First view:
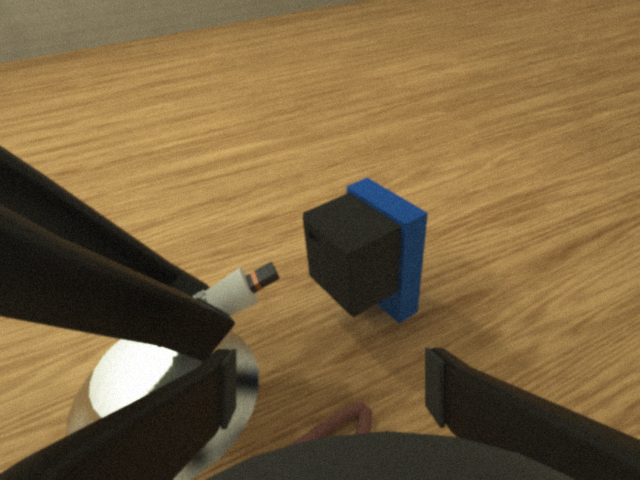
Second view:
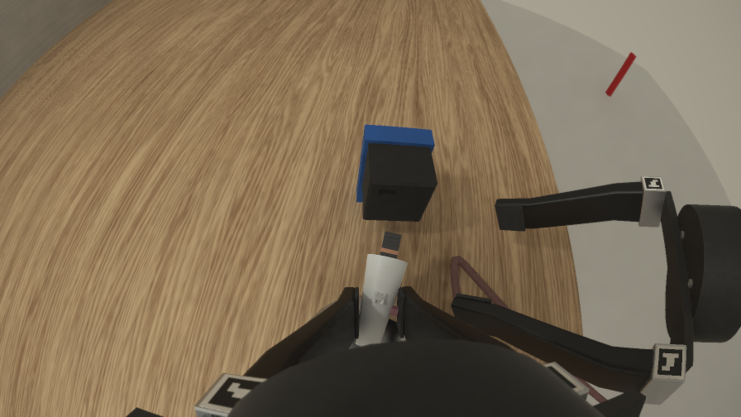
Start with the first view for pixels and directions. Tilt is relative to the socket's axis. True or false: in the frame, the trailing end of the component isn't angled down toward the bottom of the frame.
False
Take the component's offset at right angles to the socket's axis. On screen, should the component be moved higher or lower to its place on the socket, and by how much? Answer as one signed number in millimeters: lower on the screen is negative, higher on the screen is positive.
+5.2 mm
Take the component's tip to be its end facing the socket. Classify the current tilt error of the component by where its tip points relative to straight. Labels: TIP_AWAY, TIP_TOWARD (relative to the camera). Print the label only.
TIP_TOWARD
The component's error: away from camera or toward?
Away from the camera.
